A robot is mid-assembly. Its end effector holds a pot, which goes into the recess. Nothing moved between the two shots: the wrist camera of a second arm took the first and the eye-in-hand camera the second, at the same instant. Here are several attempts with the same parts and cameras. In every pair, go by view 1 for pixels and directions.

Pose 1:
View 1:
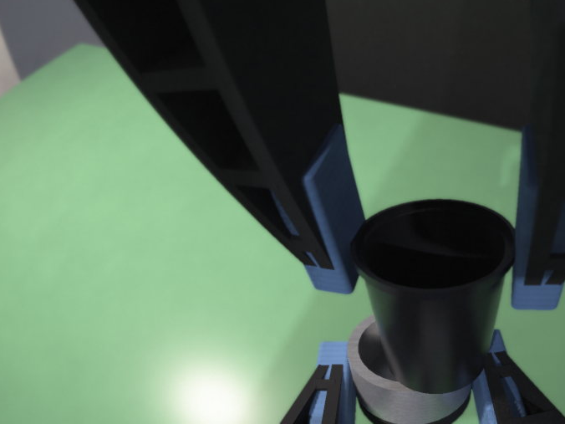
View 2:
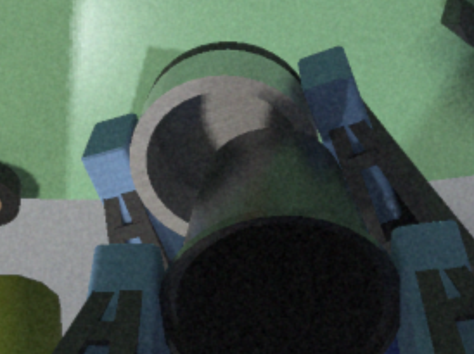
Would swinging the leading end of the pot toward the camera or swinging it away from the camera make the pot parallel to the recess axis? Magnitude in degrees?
toward, 3°
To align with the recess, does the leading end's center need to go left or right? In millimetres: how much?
left, 7.0 mm
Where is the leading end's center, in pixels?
x=436, y=354

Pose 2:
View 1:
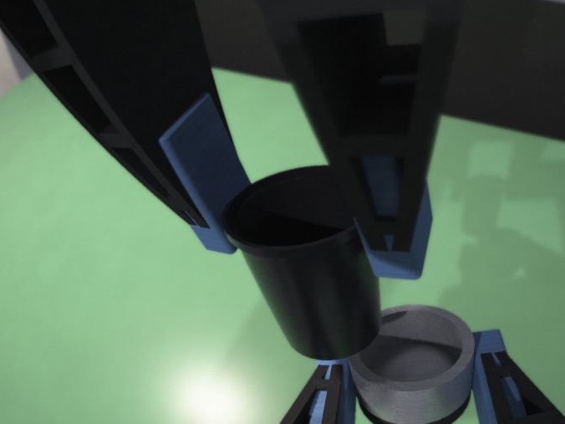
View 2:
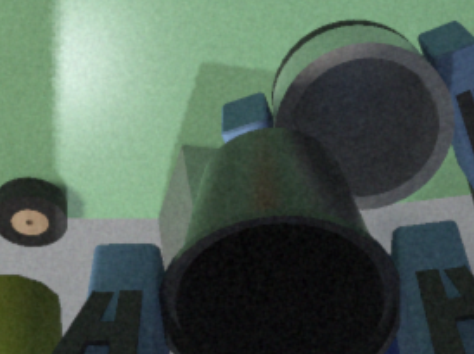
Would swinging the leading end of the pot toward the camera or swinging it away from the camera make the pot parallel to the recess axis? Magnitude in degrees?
toward, 6°
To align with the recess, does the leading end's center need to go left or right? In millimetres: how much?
right, 20.2 mm
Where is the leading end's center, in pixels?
x=332, y=322

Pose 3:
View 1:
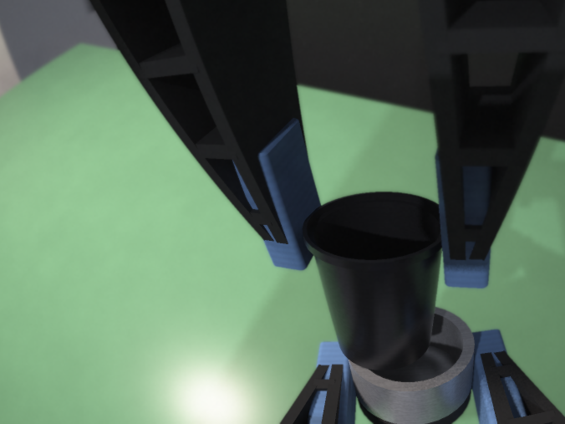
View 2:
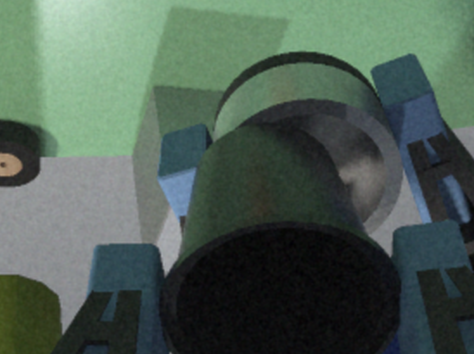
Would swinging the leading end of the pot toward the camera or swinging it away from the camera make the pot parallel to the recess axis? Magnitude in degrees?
toward, 1°
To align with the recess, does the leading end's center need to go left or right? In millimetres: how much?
right, 7.1 mm
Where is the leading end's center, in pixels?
x=384, y=336
